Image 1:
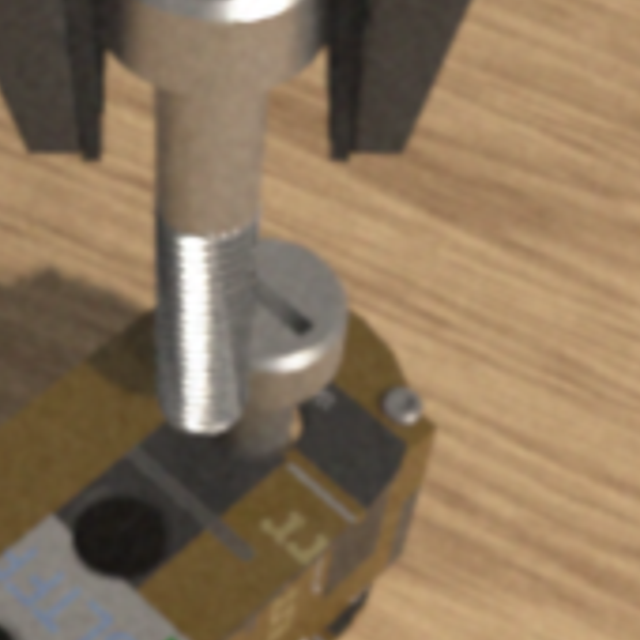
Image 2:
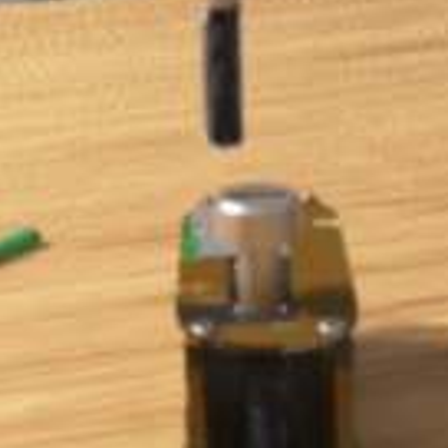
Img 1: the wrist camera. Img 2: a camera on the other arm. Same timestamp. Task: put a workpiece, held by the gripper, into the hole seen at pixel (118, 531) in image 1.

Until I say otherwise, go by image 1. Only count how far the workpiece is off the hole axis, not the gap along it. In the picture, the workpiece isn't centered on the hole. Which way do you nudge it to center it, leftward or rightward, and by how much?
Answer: Leftward, 7.6 mm
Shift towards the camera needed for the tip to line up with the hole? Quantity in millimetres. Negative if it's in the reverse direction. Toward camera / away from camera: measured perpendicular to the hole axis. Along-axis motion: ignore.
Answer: -0.6
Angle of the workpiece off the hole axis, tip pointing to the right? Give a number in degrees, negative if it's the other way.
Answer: 0
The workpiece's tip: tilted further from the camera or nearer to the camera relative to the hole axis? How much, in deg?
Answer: 1 degree nearer
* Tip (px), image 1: (201,396)
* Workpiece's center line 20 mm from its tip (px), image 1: (206,249)
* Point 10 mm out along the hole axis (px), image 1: (116,481)
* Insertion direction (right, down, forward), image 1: [-0.04, 0.47, 0.88]
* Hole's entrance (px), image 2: (258,262)
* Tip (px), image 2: (223,142)
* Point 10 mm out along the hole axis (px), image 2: (256,213)
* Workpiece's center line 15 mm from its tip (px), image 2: (221,63)
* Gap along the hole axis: 25.7 mm
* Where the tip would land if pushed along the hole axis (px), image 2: (228,272)
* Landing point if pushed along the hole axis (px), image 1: (195,537)
